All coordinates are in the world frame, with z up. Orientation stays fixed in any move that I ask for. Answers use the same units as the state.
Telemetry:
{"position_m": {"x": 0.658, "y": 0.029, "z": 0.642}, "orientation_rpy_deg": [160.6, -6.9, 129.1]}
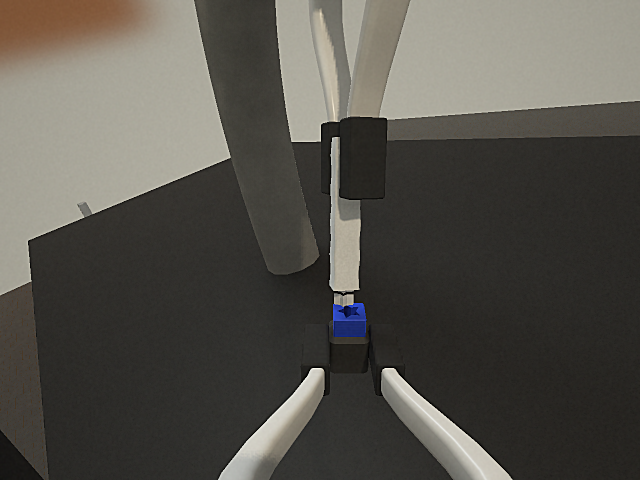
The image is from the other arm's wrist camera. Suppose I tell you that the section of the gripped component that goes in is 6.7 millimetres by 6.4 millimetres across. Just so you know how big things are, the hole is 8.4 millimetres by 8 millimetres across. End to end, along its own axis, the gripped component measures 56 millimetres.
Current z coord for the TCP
0.642 m
